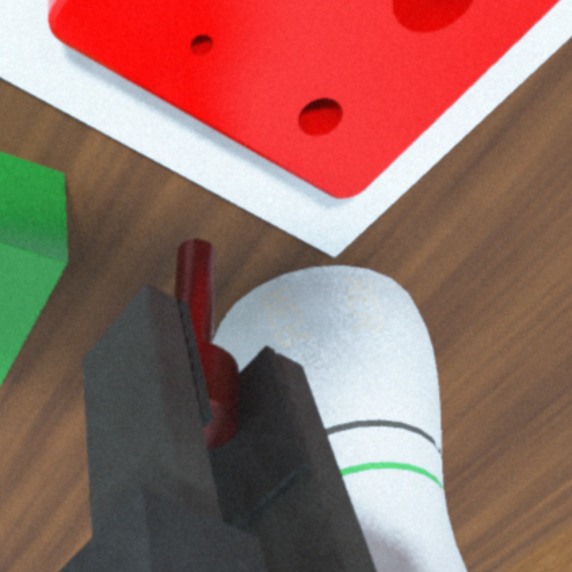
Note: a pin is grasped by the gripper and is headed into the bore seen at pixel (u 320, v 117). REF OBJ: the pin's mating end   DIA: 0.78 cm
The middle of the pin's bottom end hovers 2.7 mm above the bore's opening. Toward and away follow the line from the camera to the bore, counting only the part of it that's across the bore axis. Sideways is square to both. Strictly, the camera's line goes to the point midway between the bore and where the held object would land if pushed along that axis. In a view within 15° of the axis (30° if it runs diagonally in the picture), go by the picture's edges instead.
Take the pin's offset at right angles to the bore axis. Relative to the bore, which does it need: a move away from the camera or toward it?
toward
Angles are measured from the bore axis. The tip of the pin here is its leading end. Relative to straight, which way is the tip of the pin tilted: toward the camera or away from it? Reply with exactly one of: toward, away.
toward
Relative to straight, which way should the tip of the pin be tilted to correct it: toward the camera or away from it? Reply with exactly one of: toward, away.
away
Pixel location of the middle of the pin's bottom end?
(196, 250)
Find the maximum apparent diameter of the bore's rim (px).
47 px
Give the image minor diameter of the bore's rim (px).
36 px
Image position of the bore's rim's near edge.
(315, 99)
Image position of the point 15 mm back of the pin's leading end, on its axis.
(193, 306)
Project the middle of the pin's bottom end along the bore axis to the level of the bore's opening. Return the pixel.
(194, 241)
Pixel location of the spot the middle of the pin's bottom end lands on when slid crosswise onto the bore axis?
(323, 125)
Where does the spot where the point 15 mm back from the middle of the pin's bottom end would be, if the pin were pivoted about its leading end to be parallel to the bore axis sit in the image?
(206, 299)
